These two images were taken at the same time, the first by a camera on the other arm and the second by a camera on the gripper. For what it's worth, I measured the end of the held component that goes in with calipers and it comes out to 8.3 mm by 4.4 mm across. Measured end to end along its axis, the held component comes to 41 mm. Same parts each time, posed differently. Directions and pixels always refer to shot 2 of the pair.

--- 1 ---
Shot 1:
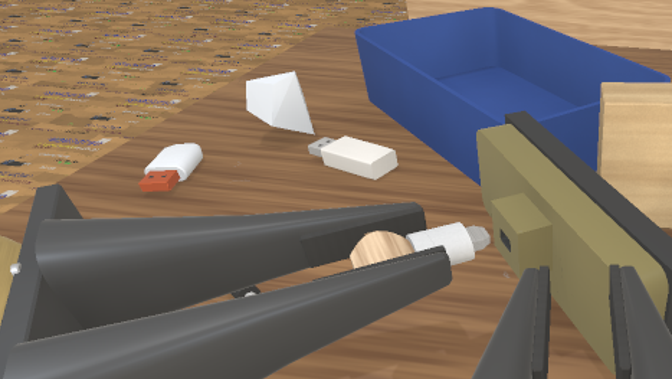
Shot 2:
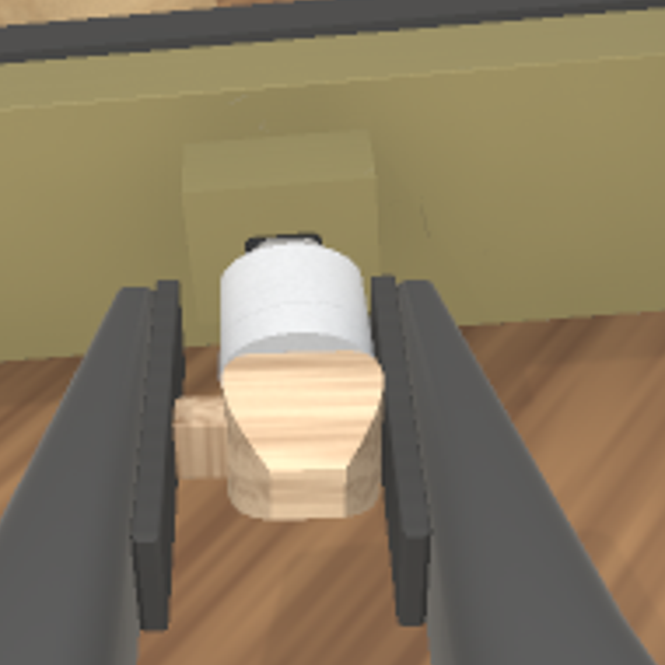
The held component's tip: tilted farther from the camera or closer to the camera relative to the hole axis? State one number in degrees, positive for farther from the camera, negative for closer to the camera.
1
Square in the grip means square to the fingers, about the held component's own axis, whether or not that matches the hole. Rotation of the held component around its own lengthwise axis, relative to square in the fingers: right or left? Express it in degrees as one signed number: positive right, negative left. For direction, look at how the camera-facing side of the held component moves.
0
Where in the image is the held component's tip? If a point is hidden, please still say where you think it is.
(288, 250)
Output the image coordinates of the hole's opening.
(284, 253)

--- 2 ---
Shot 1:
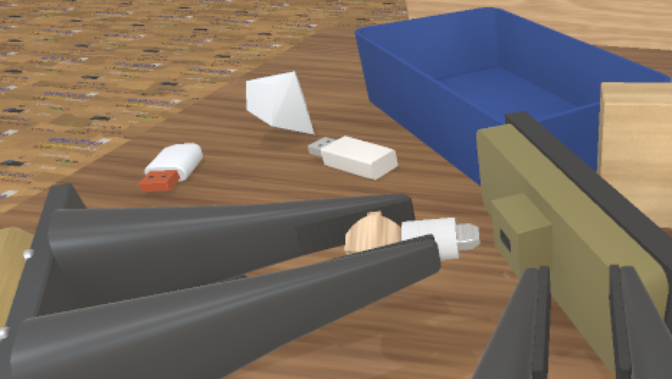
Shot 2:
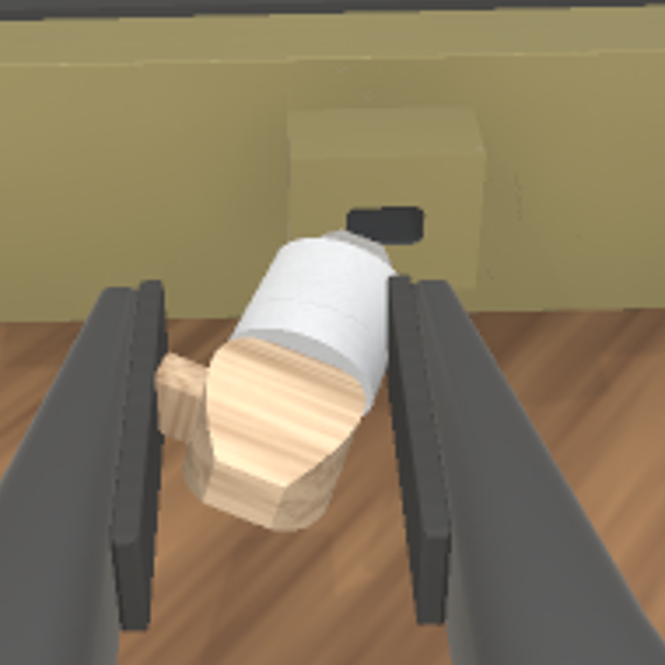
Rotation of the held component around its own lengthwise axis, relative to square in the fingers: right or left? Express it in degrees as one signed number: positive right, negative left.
15
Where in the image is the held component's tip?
(358, 247)
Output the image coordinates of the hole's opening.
(385, 226)

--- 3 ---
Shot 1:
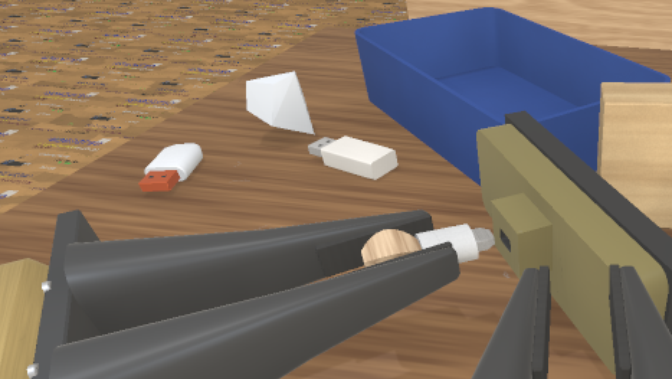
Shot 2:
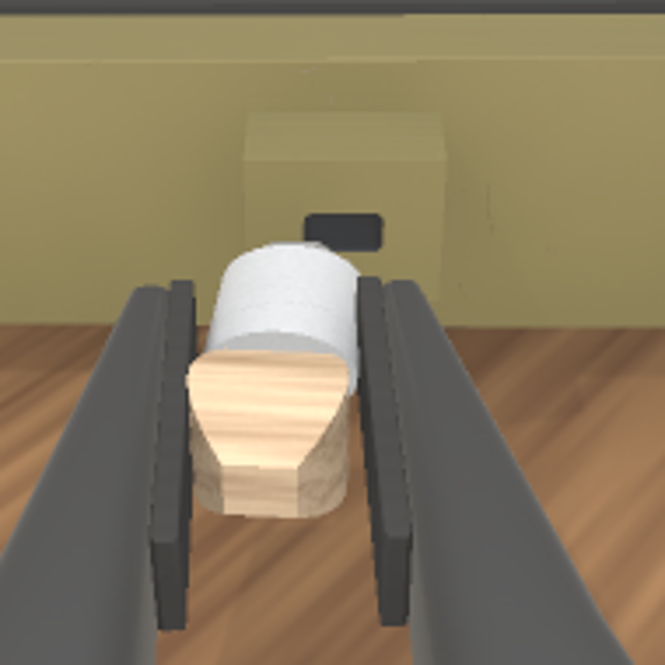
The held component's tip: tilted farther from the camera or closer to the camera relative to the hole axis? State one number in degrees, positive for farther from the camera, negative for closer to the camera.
1
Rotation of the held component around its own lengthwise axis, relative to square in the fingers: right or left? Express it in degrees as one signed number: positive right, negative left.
0
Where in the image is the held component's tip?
(298, 252)
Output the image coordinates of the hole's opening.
(343, 232)

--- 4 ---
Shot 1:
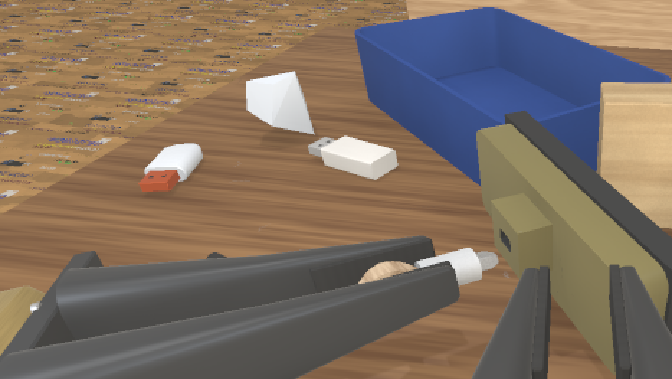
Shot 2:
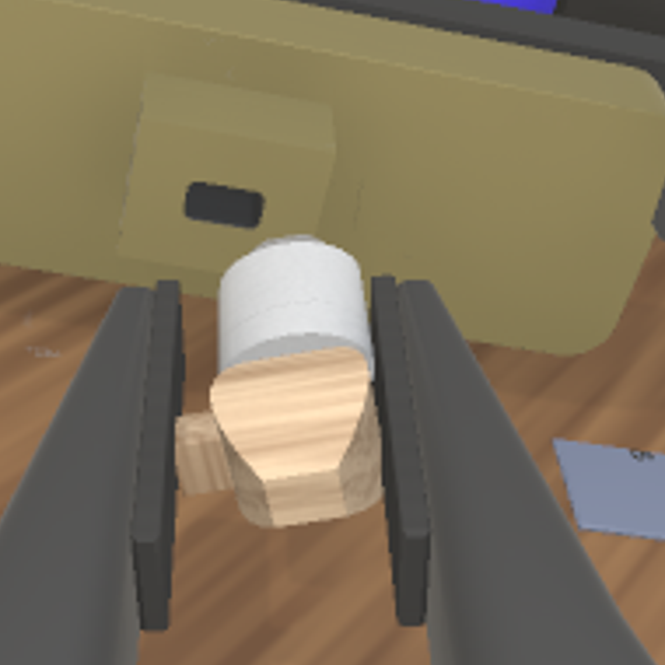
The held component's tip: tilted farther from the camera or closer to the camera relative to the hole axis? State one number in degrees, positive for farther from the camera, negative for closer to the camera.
0
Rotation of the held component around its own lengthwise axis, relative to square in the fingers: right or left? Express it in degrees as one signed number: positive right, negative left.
-9
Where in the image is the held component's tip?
(287, 248)
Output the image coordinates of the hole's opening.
(224, 205)

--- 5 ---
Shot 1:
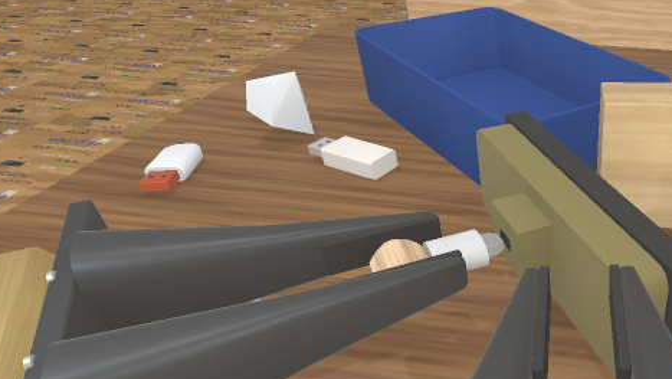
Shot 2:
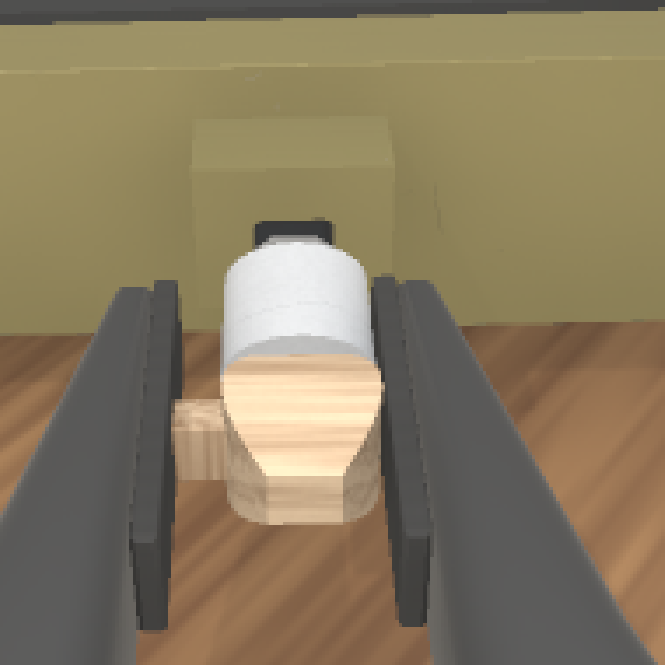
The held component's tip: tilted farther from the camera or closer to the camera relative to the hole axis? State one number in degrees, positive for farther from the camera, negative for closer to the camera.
0
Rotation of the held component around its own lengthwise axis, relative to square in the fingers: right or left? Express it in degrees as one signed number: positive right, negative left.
0
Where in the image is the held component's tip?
(294, 246)
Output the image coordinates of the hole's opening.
(294, 239)

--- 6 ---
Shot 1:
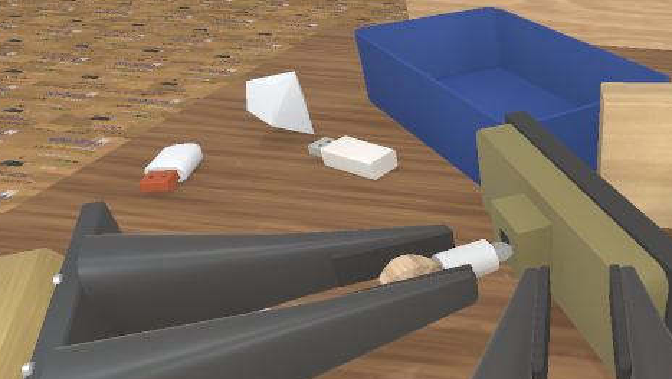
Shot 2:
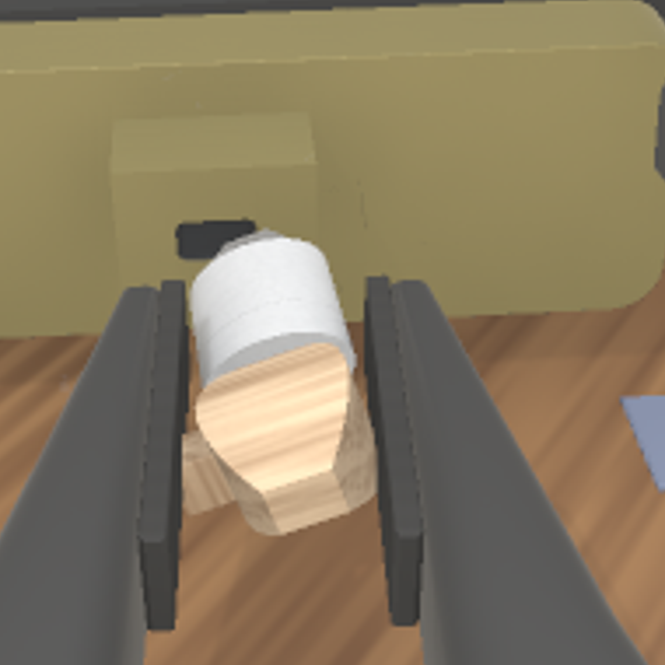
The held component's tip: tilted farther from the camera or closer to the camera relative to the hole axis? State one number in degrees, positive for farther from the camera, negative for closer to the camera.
0
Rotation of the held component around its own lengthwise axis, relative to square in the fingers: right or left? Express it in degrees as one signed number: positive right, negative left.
-17
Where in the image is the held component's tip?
(250, 246)
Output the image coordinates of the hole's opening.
(216, 240)
